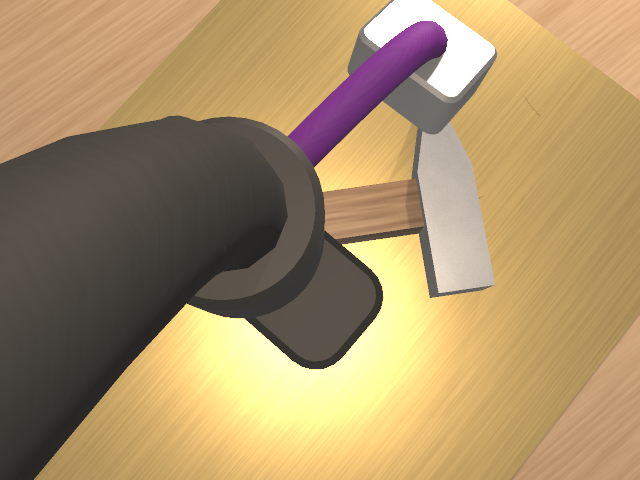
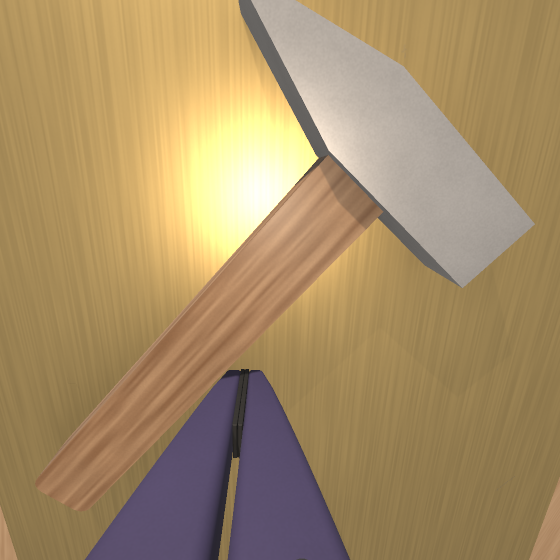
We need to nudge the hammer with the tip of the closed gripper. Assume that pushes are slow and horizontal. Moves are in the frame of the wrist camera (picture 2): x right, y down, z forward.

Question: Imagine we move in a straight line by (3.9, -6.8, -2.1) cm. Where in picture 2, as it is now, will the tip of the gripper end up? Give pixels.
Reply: (343, 219)

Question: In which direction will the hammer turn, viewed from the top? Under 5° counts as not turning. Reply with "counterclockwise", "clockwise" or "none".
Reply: clockwise
